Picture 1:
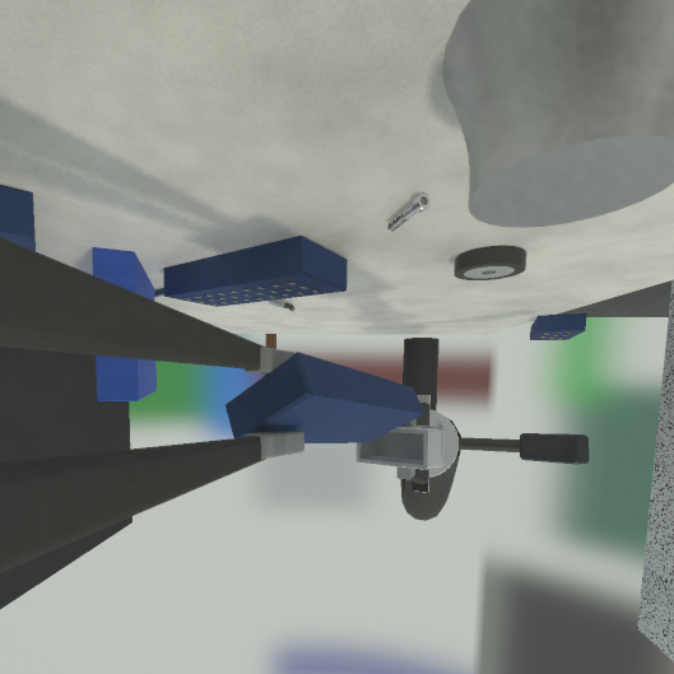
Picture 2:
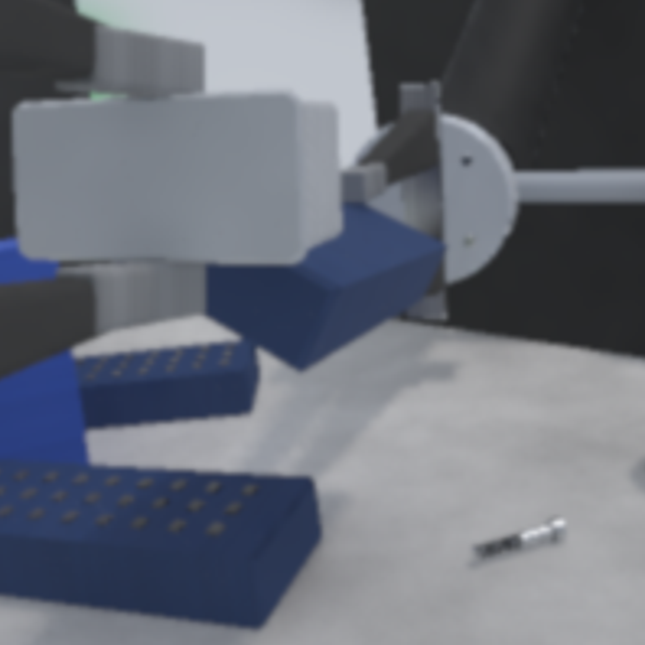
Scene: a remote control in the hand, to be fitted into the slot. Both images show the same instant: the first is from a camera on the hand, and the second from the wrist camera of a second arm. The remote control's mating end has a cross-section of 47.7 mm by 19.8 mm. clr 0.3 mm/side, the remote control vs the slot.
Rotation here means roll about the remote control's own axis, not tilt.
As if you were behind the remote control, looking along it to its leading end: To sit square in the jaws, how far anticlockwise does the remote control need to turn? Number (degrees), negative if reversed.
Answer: -27

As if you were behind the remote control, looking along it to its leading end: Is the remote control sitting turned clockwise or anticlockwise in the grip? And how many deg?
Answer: anticlockwise, 27°

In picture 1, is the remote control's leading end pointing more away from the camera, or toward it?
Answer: away

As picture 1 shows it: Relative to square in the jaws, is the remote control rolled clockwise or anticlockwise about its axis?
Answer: anticlockwise

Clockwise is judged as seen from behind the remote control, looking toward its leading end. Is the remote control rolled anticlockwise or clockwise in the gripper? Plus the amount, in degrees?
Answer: anticlockwise, 27°
